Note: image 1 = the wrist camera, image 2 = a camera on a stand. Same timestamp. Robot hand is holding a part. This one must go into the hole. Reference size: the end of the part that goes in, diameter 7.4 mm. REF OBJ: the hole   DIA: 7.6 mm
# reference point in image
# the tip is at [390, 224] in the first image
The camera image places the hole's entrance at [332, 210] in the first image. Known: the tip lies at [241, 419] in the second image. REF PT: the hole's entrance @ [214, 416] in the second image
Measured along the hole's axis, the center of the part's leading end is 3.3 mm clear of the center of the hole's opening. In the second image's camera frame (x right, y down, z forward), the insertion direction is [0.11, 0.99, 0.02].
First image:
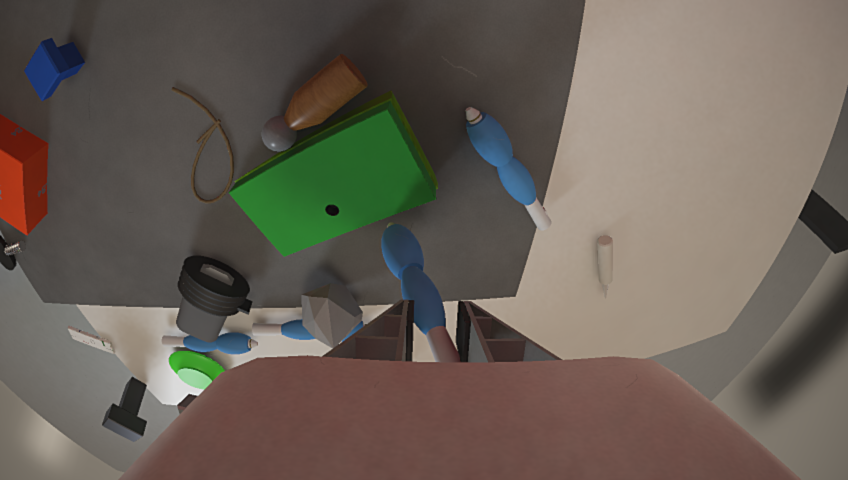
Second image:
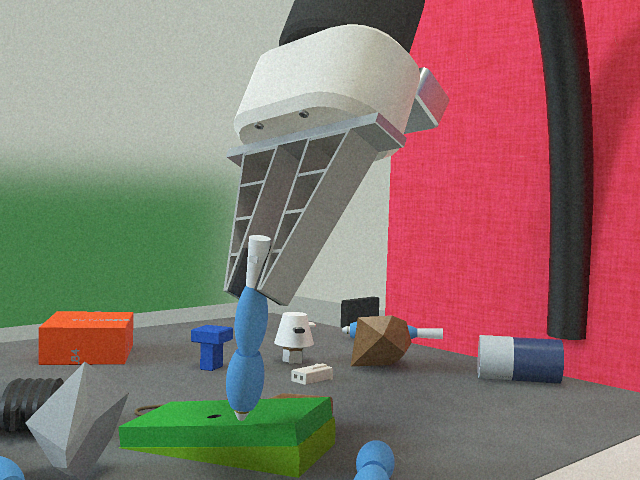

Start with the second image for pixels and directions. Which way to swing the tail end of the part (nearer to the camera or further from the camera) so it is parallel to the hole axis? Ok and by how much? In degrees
Further, 16°
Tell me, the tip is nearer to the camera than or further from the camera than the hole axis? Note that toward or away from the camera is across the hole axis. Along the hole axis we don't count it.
Nearer
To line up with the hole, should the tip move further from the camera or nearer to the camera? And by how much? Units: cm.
Further, 2.94 cm
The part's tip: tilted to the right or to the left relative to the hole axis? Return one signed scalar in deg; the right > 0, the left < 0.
-11
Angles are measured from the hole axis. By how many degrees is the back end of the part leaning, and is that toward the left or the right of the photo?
11°, toward the right.
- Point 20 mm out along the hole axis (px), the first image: [324, 234]
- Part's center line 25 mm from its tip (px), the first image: [404, 256]
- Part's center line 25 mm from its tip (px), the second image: [245, 373]
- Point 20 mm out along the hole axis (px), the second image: [210, 379]
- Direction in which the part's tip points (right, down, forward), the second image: [-0.12, 0.96, 0.26]
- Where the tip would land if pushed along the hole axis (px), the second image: [241, 425]
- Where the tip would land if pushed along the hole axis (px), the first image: [391, 220]
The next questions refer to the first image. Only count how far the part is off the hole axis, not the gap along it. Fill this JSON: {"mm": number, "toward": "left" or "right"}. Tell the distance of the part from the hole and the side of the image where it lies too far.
{"mm": 32.2, "toward": "right"}
